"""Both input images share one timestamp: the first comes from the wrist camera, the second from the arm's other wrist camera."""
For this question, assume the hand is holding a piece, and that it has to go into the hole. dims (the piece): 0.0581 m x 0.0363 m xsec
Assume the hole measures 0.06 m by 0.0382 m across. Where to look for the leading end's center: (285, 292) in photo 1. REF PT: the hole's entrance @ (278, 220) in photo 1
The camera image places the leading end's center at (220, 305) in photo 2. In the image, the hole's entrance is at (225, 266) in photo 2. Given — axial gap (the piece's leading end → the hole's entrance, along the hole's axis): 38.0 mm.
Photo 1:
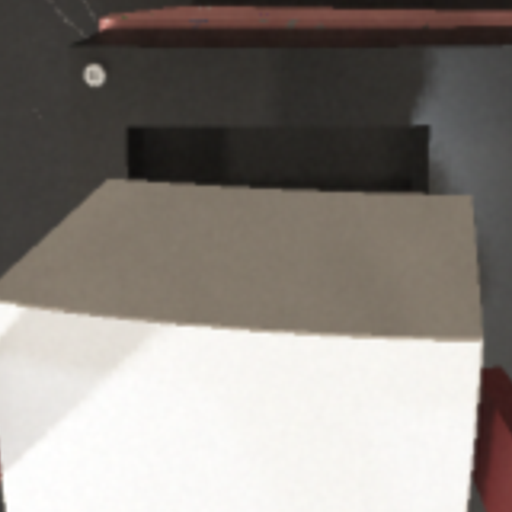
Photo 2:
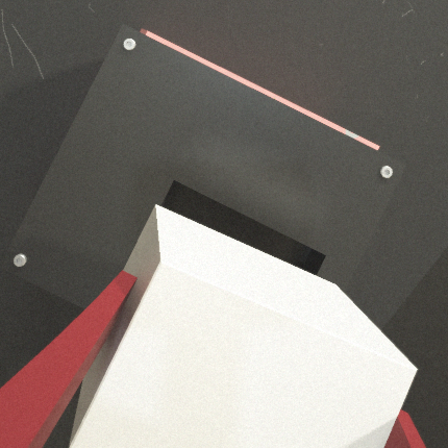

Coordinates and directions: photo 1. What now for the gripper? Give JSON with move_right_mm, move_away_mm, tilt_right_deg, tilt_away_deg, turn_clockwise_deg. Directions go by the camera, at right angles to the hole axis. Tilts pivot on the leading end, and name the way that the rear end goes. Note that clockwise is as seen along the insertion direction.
{"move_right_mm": -0.6, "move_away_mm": -1.8, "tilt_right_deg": 10, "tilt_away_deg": -4, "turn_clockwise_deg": 0}

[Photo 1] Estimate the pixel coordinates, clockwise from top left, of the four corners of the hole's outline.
(126, 125), (429, 125), (424, 305), (130, 305)

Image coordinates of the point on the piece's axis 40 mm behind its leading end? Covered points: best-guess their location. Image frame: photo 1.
(235, 421)

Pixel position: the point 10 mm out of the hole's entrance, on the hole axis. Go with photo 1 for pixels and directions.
(278, 234)

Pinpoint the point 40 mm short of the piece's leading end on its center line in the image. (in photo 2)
(247, 382)

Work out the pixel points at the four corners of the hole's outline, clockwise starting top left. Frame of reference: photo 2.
(173, 180), (326, 255), (278, 353), (124, 278)

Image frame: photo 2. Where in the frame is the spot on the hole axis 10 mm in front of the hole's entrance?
(224, 276)

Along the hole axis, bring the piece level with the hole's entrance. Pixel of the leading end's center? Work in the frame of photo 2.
(226, 261)

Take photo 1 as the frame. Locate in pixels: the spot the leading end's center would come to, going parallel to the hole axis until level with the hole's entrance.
(281, 228)

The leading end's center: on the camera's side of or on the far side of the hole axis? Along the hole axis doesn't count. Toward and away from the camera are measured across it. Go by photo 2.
Camera's side

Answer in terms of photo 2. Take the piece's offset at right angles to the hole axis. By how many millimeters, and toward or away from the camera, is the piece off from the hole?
1.9 mm toward the camera.
